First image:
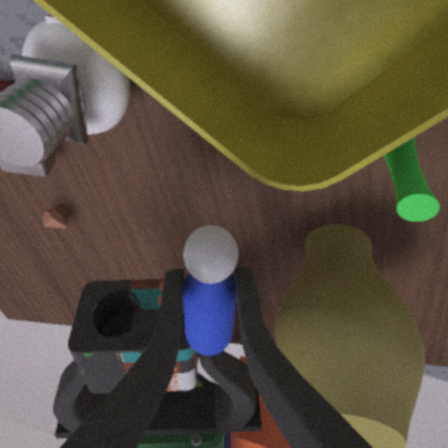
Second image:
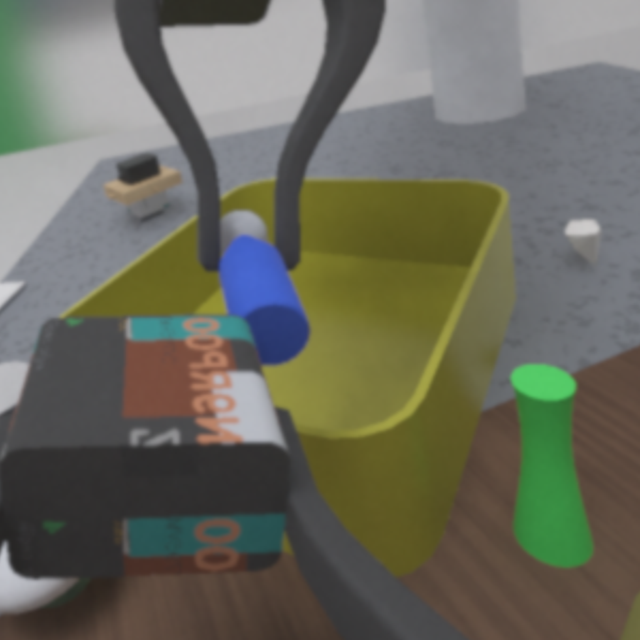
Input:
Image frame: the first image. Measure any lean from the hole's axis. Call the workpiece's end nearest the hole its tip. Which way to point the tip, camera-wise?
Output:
Toward the camera.
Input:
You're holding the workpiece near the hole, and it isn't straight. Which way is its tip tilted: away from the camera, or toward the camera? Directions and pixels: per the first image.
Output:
away
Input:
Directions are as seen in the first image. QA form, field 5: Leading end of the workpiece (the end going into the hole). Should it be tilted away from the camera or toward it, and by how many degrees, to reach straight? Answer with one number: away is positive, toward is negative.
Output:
-3°
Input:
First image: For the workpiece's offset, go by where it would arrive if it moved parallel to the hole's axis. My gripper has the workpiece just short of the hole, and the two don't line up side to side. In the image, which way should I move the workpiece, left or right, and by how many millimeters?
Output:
Left, 27 mm
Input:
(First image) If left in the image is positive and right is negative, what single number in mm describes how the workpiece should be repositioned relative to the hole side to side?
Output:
+27 mm
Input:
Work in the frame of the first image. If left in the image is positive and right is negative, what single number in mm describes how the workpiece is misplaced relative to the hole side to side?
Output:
-27 mm
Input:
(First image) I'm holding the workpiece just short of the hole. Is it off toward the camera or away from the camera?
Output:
It's off toward the camera.
